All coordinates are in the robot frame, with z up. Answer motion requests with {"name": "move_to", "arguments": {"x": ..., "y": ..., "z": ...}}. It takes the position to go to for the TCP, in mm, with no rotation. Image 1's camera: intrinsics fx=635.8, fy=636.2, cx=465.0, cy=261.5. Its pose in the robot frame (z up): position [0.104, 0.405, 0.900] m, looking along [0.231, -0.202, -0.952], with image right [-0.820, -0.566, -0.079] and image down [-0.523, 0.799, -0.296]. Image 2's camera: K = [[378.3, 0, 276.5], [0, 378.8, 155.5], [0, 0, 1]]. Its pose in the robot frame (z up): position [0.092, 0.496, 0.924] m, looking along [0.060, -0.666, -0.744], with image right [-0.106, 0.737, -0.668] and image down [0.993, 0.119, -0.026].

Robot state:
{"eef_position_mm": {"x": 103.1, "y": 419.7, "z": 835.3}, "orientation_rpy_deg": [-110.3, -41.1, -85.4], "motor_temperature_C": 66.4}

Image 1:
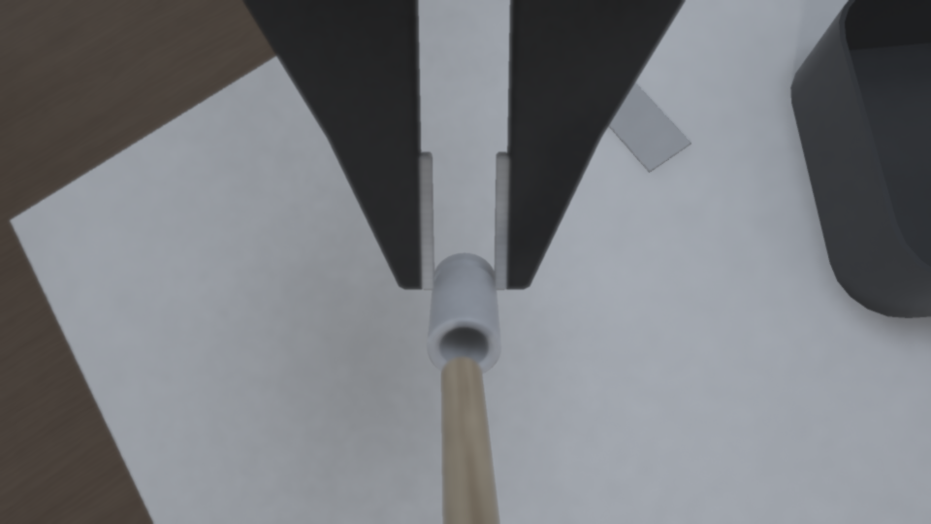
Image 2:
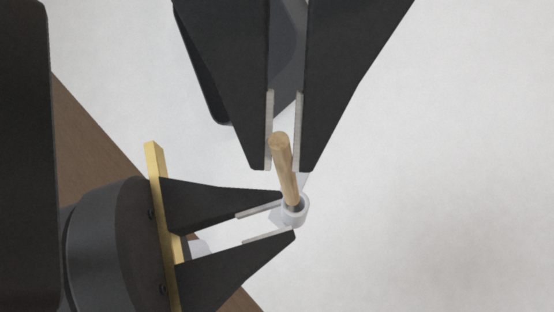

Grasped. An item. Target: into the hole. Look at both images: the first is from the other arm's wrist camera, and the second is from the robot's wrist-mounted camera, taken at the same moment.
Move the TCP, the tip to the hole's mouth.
{"name": "move_to", "arguments": {"x": 106.1, "y": 415.7, "z": 827.8}}
